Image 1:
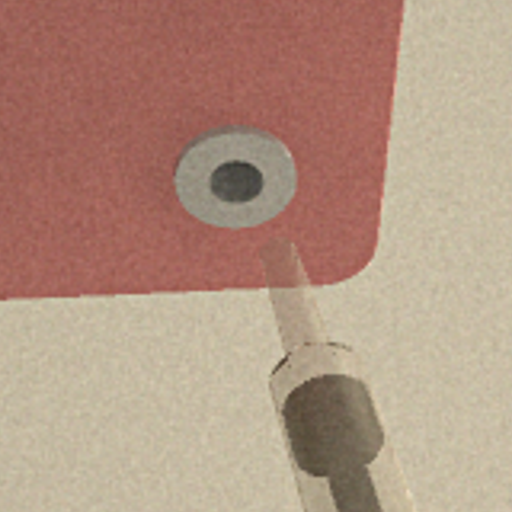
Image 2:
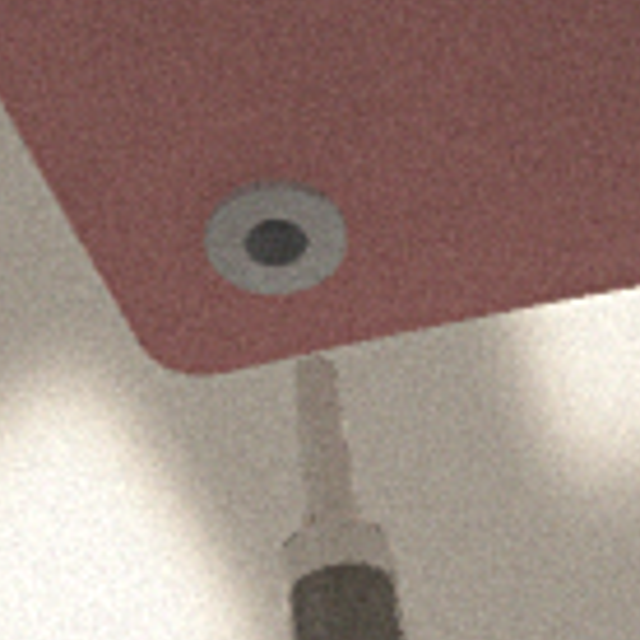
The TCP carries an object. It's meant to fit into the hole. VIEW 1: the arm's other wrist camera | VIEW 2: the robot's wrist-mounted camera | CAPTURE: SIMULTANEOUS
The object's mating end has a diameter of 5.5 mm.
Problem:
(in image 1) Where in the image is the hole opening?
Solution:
(236, 182)

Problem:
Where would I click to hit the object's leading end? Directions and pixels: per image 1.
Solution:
(277, 251)

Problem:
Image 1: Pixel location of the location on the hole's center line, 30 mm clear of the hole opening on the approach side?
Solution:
(261, 347)

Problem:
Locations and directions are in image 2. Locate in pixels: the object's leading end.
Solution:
(313, 368)

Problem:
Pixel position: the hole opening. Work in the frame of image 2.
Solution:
(275, 243)

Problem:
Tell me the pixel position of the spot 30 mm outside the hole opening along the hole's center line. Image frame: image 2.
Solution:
(275, 451)

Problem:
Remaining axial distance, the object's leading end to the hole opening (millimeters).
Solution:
17.1 mm

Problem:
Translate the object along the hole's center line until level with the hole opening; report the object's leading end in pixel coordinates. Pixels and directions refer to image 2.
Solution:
(310, 258)

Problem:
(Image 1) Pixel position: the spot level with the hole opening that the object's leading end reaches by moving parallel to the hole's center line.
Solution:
(262, 163)

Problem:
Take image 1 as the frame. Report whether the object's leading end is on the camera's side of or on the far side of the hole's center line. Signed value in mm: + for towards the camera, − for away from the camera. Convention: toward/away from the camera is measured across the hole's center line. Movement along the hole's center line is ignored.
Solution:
2.6

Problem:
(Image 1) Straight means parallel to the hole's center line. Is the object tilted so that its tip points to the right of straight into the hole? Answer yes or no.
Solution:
no

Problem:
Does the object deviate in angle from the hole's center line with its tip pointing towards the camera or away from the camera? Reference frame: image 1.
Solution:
away

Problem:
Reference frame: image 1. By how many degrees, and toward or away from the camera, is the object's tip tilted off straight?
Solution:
3 degrees, away from the camera.

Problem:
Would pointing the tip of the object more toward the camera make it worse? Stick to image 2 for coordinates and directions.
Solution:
Yes

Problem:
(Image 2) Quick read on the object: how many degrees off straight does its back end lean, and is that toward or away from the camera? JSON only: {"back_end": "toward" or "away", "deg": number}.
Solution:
{"back_end": "away", "deg": 4}
